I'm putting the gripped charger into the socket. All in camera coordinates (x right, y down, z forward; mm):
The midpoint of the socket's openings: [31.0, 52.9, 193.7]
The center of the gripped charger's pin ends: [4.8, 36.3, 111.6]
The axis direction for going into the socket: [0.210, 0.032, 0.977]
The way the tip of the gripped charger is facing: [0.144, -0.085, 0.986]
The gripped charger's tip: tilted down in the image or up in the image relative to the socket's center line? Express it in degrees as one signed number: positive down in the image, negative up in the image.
-7

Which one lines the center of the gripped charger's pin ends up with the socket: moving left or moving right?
right

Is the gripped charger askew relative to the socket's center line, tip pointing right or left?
left

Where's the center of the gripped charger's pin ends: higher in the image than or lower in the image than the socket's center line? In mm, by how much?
13.9 mm higher
